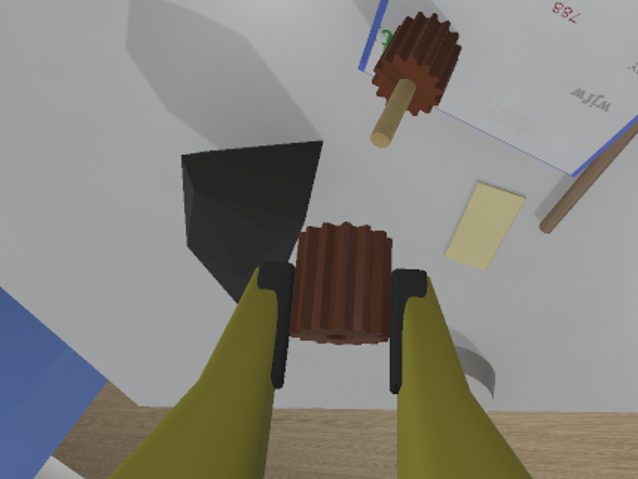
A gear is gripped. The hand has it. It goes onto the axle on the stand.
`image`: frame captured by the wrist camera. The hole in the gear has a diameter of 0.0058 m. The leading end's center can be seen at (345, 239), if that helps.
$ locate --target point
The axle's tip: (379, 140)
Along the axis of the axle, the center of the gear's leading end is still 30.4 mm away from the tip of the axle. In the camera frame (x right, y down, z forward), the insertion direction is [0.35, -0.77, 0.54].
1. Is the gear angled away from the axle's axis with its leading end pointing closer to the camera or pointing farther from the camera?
closer

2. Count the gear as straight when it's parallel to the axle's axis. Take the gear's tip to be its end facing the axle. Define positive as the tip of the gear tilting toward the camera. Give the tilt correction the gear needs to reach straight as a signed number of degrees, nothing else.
-7
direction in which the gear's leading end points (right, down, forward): [0.04, -0.92, 0.39]

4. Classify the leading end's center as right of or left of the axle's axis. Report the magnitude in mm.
3.0 mm right

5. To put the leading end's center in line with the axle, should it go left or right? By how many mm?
3.0 mm left
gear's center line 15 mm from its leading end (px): (341, 307)
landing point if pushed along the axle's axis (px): (391, 144)

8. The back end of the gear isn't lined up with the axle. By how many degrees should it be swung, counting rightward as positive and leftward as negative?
-21°

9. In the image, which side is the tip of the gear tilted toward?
Left
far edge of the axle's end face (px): (376, 146)
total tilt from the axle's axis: 22°
